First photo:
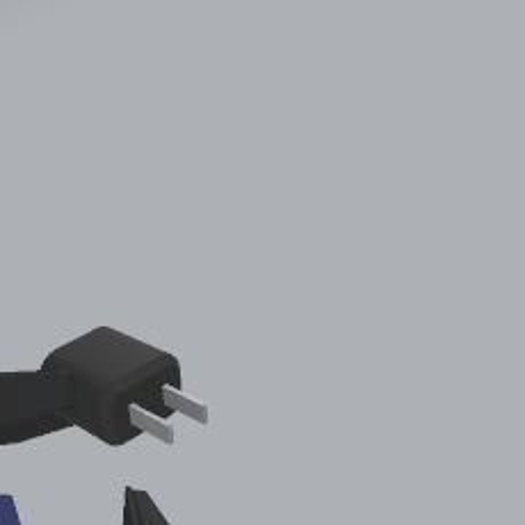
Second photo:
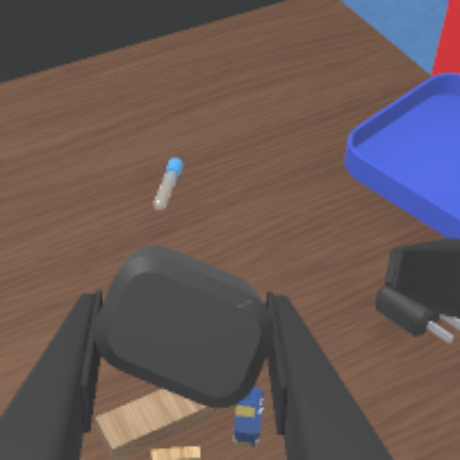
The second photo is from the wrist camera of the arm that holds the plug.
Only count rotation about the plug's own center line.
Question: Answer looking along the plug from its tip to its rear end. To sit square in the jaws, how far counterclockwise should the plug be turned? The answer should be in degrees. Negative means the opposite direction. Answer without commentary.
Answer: -22
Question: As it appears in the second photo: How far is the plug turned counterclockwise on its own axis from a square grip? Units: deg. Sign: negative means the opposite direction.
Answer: -22
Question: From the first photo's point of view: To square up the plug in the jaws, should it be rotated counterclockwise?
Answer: No
